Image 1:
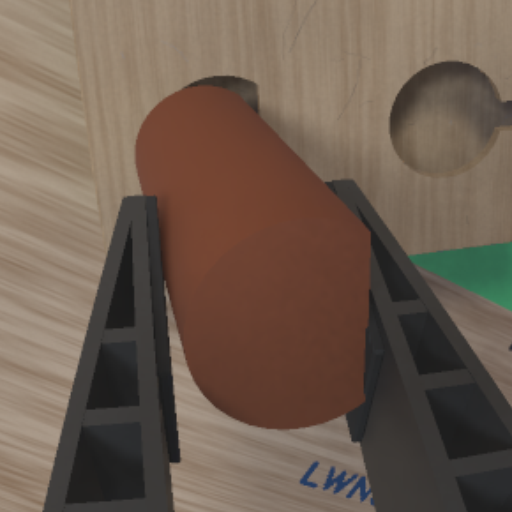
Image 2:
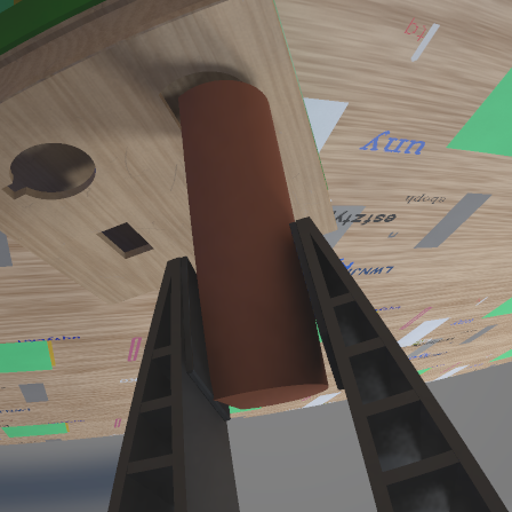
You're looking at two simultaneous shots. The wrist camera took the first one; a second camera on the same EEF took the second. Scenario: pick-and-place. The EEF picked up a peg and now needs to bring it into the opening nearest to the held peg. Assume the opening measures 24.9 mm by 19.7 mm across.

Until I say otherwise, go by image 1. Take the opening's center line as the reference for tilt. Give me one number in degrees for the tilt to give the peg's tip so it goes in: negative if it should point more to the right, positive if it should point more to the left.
-5°
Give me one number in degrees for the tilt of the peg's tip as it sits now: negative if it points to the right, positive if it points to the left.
+5°
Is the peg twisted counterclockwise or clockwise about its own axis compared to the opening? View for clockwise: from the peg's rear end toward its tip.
clockwise
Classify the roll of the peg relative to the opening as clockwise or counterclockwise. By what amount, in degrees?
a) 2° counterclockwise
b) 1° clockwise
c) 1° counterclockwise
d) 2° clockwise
d
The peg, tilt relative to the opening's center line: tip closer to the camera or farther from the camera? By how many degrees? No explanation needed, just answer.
farther, 2°
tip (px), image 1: [202, 152]
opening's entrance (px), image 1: [221, 142]
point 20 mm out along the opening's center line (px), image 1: [234, 182]
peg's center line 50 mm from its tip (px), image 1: [267, 267]
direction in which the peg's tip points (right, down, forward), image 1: [-0.22, -0.37, 0.90]
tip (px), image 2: [219, 115]
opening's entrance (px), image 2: [202, 110]
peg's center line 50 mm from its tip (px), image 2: [251, 318]
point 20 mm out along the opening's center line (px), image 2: [216, 173]
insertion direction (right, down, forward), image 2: [-0.23, -0.87, 0.44]
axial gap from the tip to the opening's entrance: 4 mm
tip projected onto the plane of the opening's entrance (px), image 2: [216, 104]
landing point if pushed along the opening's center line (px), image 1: [201, 145]
